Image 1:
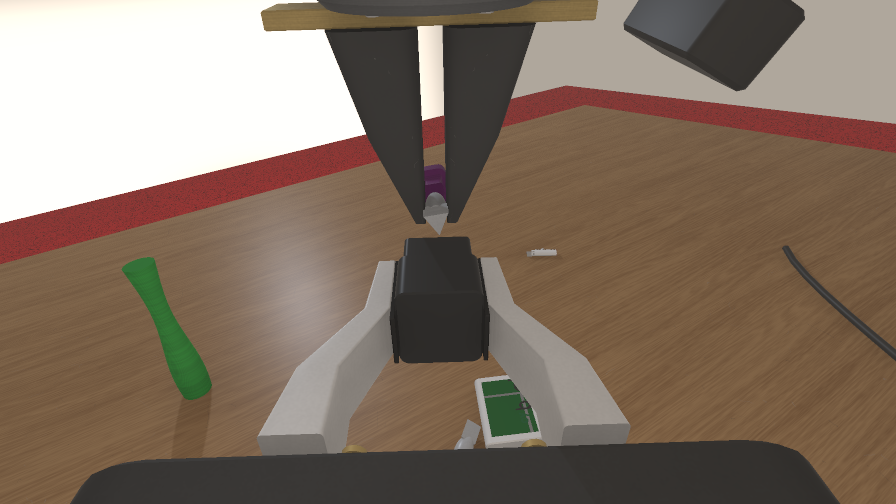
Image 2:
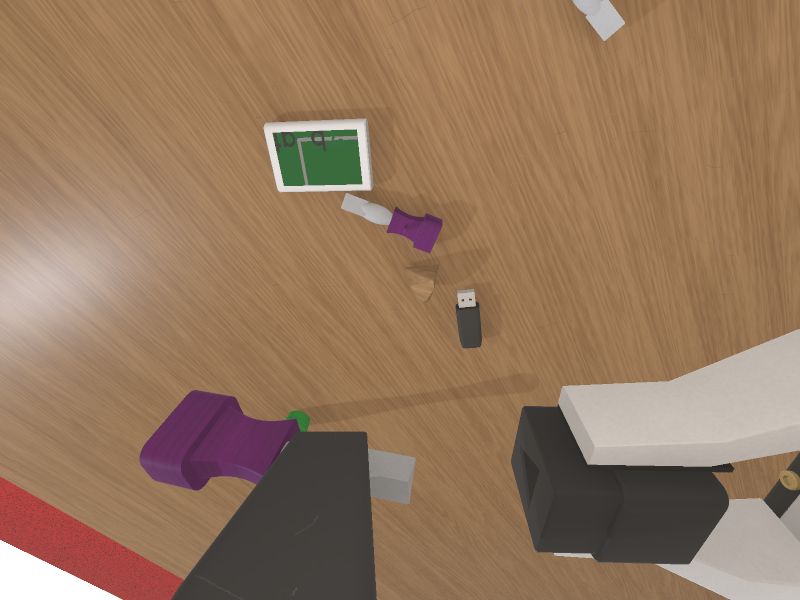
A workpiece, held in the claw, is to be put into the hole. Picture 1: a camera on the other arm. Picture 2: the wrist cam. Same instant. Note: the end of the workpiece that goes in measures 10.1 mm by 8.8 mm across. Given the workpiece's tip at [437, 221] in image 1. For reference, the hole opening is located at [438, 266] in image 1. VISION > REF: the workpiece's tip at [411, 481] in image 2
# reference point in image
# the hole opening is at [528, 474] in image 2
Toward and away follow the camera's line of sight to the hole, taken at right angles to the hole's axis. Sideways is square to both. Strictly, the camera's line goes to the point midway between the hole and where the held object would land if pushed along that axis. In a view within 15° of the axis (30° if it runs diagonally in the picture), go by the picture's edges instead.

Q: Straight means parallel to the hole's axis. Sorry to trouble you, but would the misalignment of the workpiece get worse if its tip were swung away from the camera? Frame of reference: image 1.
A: No
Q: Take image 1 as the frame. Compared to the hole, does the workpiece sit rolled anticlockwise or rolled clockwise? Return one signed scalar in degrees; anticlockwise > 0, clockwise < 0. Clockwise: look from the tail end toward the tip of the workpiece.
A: -8
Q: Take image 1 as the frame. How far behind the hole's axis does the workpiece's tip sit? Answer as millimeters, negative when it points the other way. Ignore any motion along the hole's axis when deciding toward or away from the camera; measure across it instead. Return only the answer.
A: -2.5
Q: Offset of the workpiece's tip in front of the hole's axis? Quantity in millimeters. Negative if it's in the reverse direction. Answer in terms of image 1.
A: 2.5
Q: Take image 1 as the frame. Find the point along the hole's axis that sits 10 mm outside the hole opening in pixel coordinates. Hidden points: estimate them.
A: [437, 251]
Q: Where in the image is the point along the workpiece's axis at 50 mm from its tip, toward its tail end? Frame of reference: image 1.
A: [434, 191]
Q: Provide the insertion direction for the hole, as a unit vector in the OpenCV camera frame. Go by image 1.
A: [0.02, 0.54, -0.84]
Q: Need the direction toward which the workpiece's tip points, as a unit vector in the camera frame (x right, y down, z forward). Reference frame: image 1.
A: [0.02, 0.36, -0.93]
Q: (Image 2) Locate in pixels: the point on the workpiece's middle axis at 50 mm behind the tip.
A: [219, 441]
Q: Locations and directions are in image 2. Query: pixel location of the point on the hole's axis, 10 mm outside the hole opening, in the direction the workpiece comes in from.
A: [485, 473]
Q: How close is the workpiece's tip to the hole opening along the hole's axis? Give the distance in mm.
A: 27.3 mm
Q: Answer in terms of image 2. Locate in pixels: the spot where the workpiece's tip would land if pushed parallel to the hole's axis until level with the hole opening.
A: [531, 483]
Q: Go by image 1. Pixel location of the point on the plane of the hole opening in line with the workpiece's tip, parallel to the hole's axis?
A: [438, 260]
